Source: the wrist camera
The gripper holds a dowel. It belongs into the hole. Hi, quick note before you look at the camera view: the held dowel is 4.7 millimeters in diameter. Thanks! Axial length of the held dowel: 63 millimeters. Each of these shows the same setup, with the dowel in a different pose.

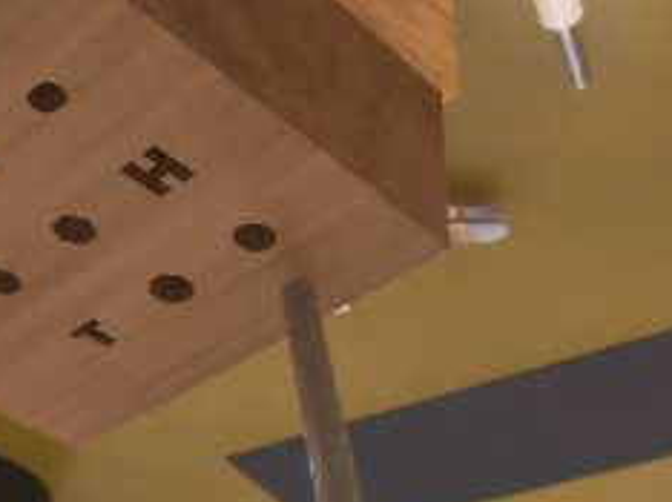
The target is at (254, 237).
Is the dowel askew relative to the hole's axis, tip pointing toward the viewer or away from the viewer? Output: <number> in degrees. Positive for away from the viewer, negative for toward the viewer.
16

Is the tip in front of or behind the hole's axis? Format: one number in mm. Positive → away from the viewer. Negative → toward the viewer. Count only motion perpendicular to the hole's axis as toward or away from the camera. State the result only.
7.4

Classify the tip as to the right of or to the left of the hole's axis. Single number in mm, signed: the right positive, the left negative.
6.3
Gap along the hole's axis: 2.7 mm

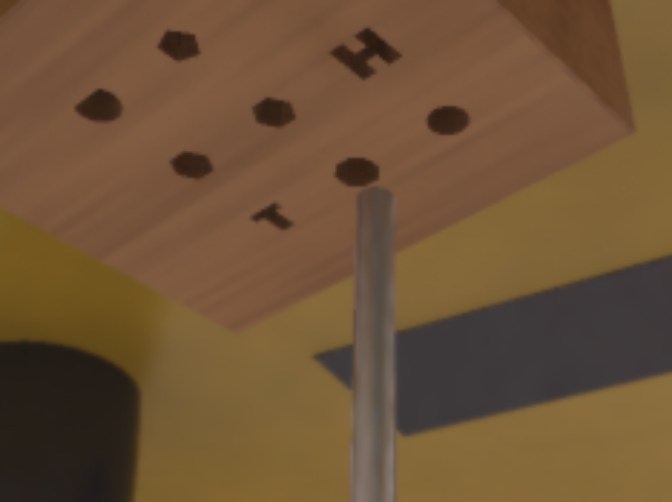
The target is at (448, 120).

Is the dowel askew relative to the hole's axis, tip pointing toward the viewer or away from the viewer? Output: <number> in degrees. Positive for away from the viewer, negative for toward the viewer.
0

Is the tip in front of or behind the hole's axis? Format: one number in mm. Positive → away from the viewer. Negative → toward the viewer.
-1.2

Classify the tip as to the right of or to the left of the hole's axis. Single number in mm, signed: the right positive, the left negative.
-9.6
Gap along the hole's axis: 13.9 mm

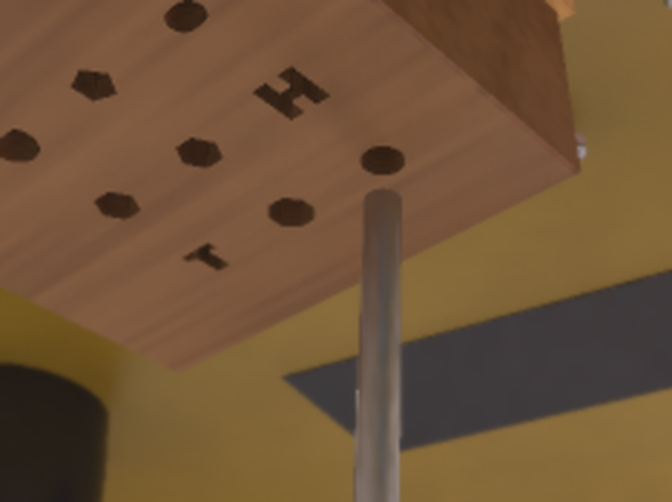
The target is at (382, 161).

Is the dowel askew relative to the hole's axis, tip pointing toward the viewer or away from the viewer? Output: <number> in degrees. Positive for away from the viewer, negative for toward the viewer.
0

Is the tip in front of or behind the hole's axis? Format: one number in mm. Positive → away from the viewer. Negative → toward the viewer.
1.5

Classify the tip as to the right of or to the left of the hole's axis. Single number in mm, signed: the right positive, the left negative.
0.0
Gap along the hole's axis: 5.2 mm

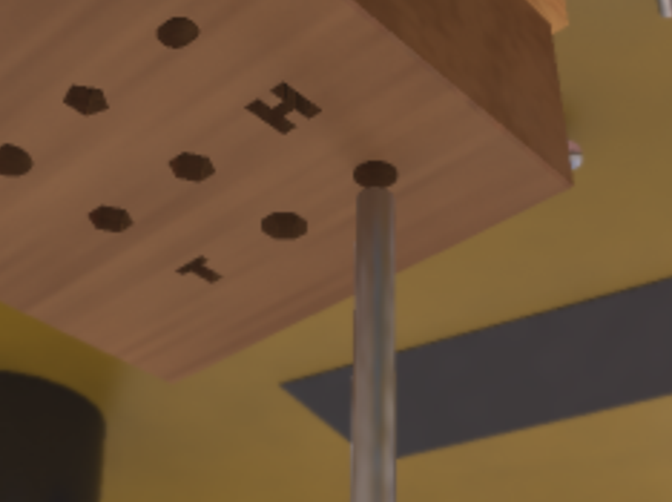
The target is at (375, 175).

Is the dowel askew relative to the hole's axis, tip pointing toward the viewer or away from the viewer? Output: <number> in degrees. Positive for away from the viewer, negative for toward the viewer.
0

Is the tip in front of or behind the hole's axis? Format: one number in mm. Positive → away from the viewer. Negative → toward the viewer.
0.0

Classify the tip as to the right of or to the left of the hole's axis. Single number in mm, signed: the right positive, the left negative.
0.0
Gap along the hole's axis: 3.8 mm

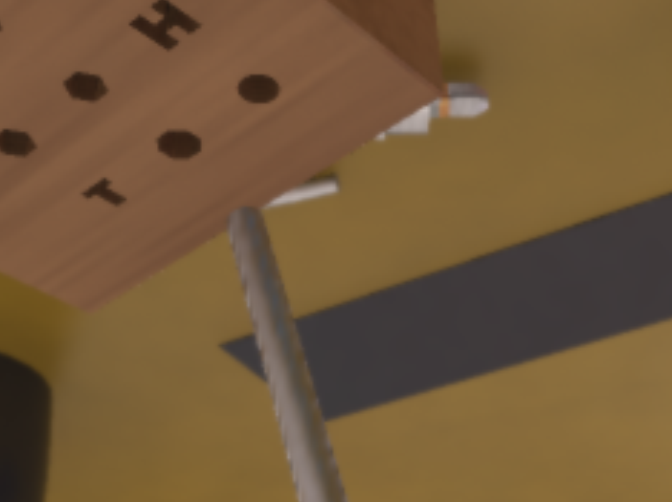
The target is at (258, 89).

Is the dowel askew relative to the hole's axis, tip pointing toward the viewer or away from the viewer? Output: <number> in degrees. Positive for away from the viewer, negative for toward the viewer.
3

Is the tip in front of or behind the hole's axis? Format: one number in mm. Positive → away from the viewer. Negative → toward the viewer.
1.3

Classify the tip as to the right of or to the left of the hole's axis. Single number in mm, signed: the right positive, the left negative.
-1.1
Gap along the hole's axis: 21.4 mm

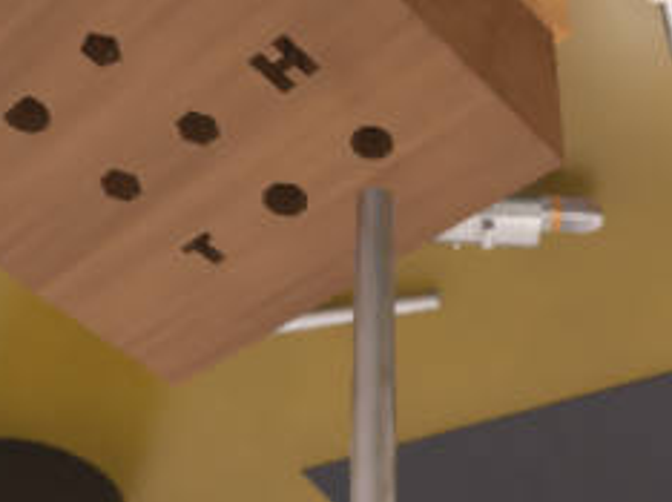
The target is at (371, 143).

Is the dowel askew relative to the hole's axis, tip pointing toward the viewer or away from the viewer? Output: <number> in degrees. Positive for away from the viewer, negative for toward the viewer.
-9

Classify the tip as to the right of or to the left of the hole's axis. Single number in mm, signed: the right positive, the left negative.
1.3
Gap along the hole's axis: 10.8 mm

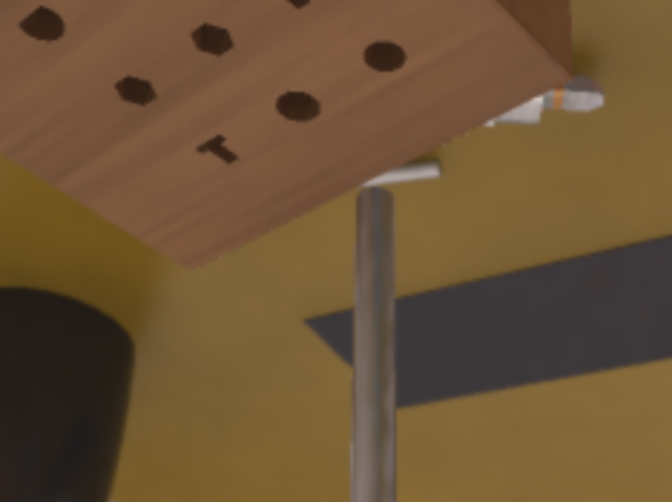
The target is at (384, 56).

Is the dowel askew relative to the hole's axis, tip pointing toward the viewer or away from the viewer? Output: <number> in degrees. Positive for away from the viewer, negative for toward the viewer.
0

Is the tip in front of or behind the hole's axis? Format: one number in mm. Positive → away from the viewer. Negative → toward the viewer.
4.3

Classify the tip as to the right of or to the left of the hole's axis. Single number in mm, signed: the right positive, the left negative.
0.7
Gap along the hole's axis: 20.8 mm

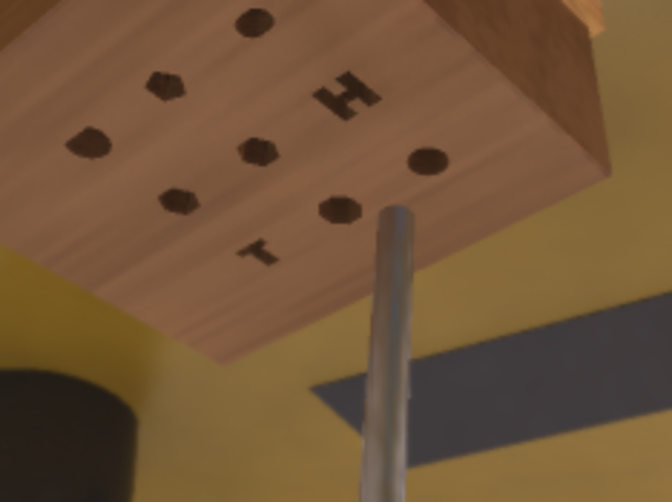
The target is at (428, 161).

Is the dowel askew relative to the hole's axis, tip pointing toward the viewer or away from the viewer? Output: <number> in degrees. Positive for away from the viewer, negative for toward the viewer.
3

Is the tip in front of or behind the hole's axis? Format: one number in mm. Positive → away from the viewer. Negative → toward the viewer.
-3.3

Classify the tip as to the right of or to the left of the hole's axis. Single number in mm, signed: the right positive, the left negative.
-4.1
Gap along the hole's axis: 12.4 mm
